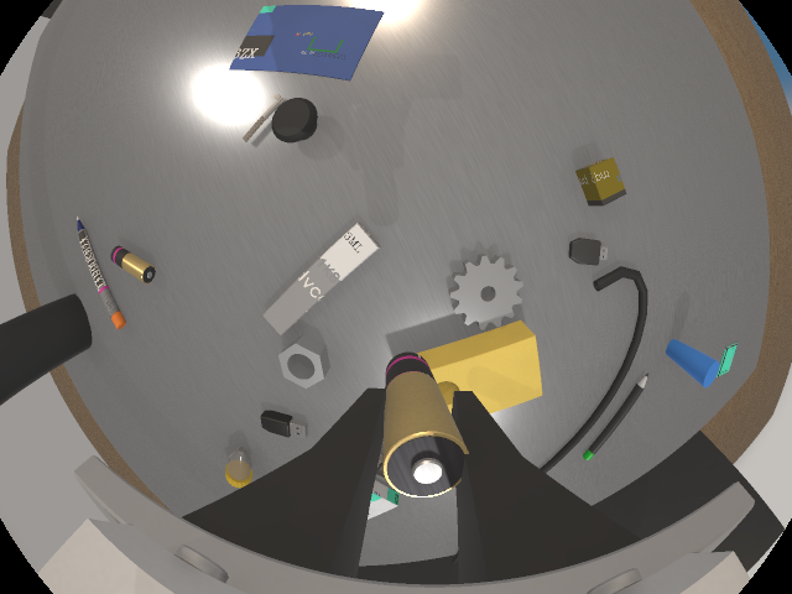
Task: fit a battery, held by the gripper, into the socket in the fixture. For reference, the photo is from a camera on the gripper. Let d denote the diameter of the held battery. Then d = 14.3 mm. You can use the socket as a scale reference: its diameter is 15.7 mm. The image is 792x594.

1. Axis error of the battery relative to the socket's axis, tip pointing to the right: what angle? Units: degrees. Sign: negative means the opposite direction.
-6
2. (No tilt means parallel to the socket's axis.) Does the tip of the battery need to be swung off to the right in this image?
Yes.
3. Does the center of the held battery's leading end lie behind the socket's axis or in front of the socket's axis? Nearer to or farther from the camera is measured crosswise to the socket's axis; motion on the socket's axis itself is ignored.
In front
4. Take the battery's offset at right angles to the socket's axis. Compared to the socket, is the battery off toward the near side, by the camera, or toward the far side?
Toward the near side, 40.1 mm.
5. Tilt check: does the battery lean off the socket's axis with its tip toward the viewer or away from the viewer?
Away
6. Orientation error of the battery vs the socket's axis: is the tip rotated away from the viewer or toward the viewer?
Away
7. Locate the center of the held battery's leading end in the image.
(407, 372)
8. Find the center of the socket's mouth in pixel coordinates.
(445, 393)
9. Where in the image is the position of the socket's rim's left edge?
(429, 395)
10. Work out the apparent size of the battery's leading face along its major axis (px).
44 px
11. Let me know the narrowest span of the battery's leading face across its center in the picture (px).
41 px
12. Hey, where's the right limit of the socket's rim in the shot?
(459, 392)
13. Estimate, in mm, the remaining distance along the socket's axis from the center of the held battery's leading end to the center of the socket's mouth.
41.7 mm
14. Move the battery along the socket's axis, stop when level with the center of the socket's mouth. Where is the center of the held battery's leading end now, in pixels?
(409, 325)
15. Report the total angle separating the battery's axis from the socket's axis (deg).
13 degrees
